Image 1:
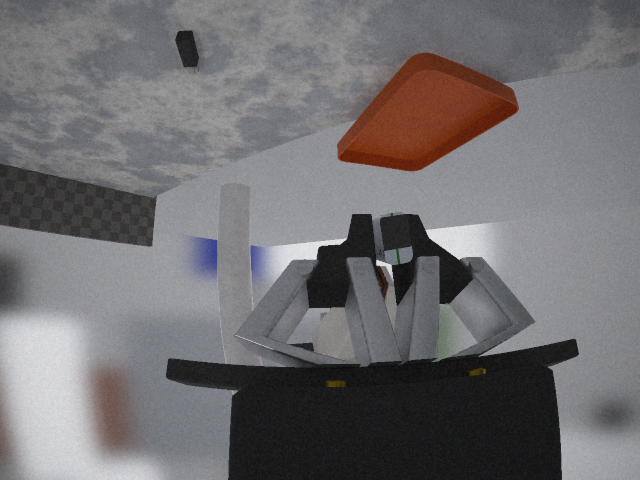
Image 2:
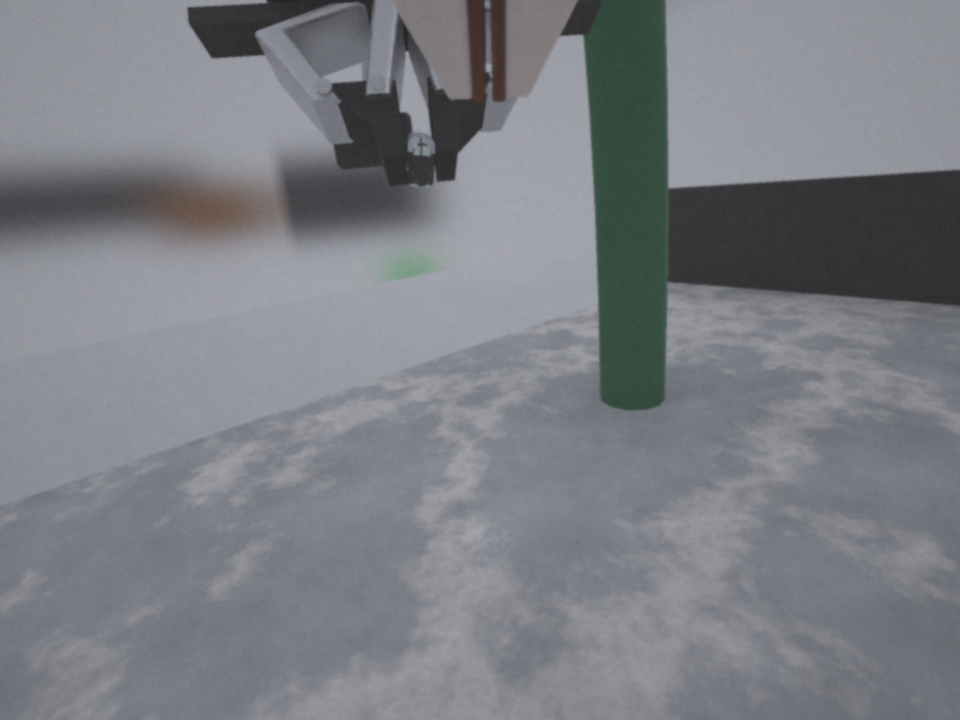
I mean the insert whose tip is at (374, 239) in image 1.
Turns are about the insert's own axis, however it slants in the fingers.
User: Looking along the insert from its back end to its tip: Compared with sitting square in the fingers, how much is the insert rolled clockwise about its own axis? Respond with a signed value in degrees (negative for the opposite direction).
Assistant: -8.6
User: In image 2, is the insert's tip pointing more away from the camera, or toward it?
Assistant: toward
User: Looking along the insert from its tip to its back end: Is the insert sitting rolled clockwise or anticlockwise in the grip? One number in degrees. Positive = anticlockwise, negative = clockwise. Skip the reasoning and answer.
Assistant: -8.6
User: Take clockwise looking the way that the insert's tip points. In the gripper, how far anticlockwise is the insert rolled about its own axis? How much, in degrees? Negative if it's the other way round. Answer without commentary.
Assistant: 8.6
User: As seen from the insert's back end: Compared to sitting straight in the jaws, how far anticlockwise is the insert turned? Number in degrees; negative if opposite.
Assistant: 8.6
